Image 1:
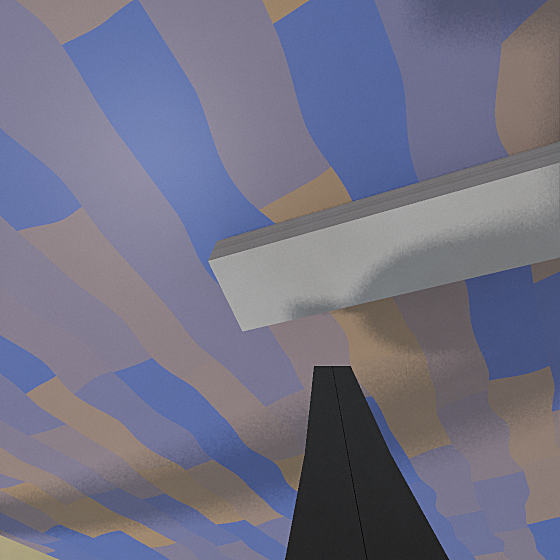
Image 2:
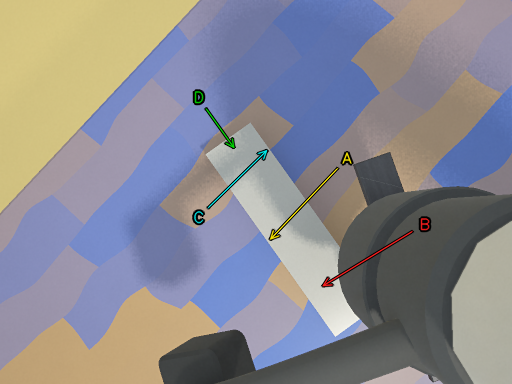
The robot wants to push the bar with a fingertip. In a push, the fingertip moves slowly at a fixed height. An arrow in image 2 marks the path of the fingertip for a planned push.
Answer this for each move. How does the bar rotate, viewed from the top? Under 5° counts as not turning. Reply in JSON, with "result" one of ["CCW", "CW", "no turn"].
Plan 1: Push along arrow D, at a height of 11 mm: {"result": "no turn"}
